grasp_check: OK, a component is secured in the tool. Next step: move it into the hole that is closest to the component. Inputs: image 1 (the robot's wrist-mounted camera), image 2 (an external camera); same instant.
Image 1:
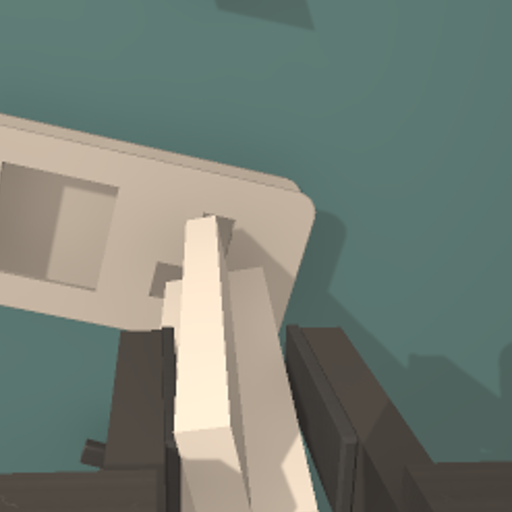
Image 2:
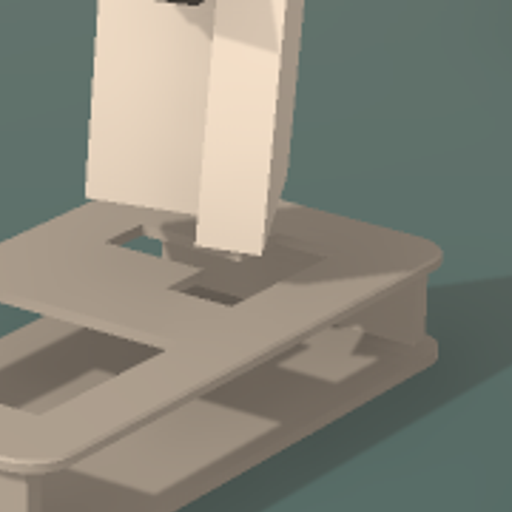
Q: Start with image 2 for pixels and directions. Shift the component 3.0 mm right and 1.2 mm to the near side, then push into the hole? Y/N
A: No. Tilt the component's rear end 3 degrees left and 6 degrees to the far side, pivoting on its leading end. Roll it 26 degrees clockwise, as seen from its rear end. Then make that move, and slide it straight in.
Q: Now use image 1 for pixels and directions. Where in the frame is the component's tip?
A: (210, 262)
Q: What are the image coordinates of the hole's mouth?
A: (207, 261)
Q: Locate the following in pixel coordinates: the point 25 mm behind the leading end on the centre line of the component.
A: (213, 328)
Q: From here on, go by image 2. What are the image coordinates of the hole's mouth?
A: (204, 255)
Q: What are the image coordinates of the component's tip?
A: (182, 200)
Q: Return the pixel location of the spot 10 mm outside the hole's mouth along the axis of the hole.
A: (206, 181)
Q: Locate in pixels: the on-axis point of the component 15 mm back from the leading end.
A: (191, 93)
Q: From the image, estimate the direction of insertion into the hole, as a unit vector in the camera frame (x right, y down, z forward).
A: [-0.07, 0.88, 0.48]
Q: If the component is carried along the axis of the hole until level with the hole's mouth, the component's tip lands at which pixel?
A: (181, 251)
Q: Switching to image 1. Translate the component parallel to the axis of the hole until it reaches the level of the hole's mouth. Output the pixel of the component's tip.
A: (207, 250)
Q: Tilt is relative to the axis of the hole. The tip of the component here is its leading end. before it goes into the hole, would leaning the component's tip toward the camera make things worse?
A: yes
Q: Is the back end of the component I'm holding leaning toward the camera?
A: No.
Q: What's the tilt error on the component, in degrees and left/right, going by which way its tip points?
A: 6° right
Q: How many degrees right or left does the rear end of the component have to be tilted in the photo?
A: 6° right.
